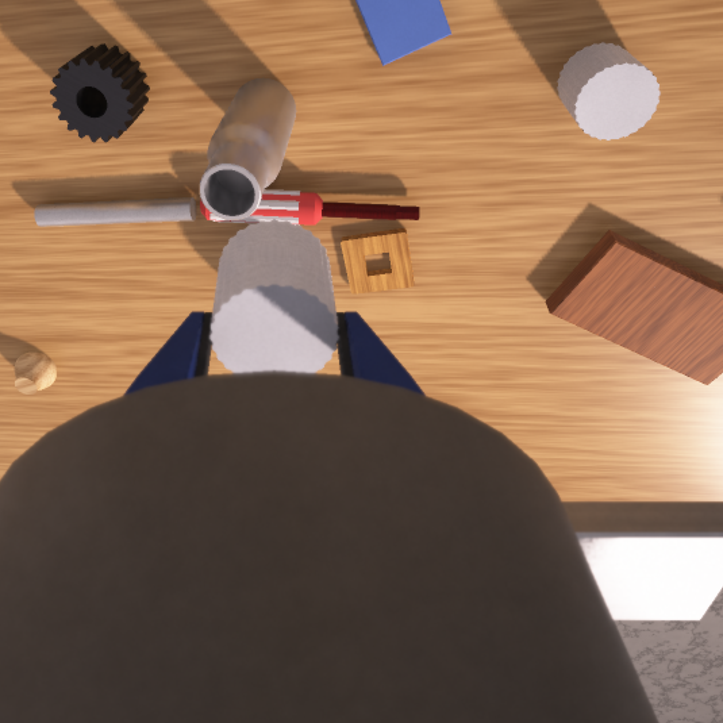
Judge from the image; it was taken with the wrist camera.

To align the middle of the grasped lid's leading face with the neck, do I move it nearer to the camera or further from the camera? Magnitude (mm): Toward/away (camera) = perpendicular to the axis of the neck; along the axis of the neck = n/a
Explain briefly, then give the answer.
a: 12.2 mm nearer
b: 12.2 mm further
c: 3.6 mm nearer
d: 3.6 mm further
Leading end at [274, 268], neck at [229, 193]
Gap along the axis ≈ 51.7 mm
Pushed straight on, it lands at [295, 179]
Its miss has a component of 34.4 px nearer to the camera
Scale that way ≈ 2.81 px/mm
Offset = 34.4 / 2.81 = 12.2 mm
So: b
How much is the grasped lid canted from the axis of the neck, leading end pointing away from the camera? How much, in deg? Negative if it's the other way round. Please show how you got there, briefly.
Leading end at [274, 268]
20 mm back along its center line: [274, 317]
If it were straight, that would be at [262, 317]
The difference has a component of 3.3 px nearer to the camera
At about 3.54 px/mm, that's 3.3 / 3.54 = 0.9 mm
Its back end leans asin(0.9 / 20) = 3° that way, so its leading end points further from the camera
So: 3
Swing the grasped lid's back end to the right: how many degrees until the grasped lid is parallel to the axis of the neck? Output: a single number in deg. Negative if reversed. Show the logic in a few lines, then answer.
Leading end at [274, 268]
20 mm back along its center line: [274, 317]
If it were straight, that would be at [262, 317]
The difference has a component of 10.9 px to the right
At about 4.47 px/mm, that's 10.9 / 4.47 = 2.4 mm
Its back end leans asin(2.4 / 20) = 7° that way, so its leading end points to the left
So: -7
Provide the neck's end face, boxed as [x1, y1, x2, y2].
[200, 165, 259, 219]
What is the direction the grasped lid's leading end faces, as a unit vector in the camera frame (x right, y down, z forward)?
[0.00, -0.56, 0.83]
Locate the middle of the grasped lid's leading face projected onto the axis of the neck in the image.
[192, 282]
